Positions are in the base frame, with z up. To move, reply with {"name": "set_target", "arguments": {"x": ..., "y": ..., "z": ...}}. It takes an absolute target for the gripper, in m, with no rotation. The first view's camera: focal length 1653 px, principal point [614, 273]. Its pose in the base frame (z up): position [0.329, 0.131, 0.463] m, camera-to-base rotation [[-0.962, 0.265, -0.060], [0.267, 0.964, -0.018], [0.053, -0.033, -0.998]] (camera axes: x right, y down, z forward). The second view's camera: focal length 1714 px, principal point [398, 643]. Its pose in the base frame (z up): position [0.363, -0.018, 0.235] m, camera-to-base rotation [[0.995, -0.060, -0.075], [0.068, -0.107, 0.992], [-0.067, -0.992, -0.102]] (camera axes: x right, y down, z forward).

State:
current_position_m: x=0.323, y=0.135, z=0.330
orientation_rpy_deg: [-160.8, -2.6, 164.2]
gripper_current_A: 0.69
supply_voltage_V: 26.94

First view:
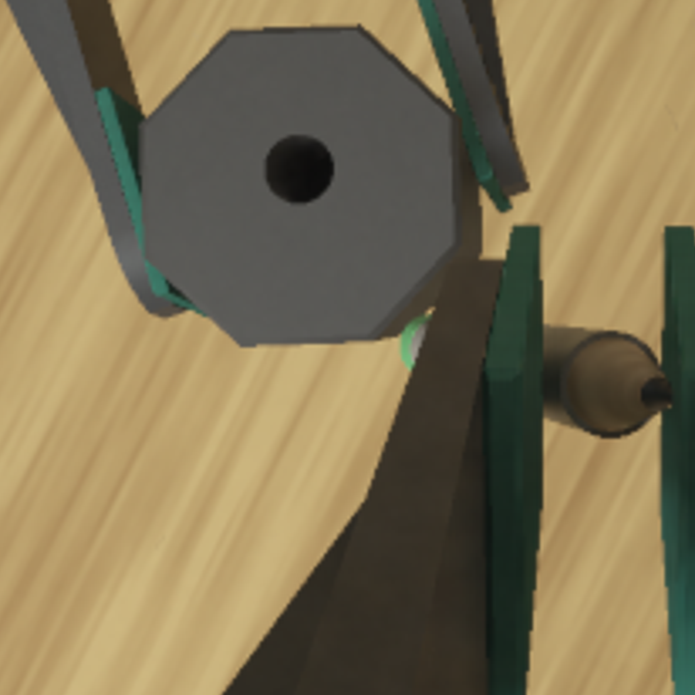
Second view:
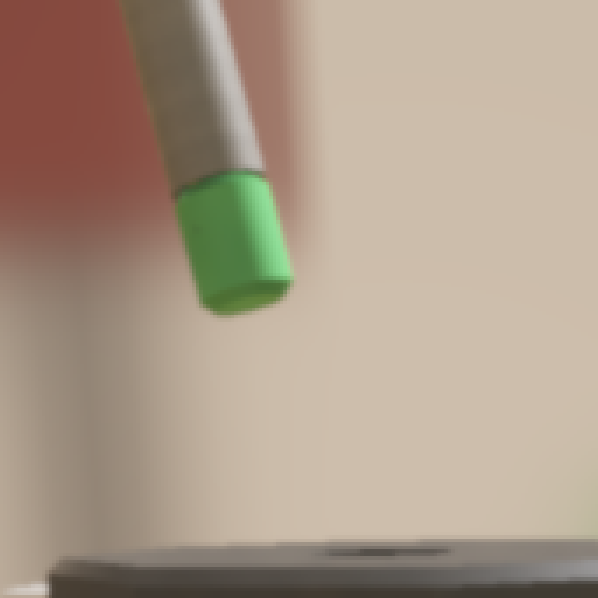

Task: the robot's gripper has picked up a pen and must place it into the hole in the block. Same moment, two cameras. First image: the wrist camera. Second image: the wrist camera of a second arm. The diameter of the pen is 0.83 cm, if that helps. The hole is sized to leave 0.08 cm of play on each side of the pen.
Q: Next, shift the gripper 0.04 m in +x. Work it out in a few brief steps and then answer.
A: Now at x=0.323, y=0.135, z=0.330
Move by x=0.040, y=0.000, z=0.000
x: 0.323 + 0.040 = 0.363
y: 0.135 + 0.000 = 0.135
z: 0.330 + 0.000 = 0.330
So: {"name": "set_target", "arguments": {"x": 0.363, "y": 0.135, "z": 0.330}}
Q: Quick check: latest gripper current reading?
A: 0.69 A
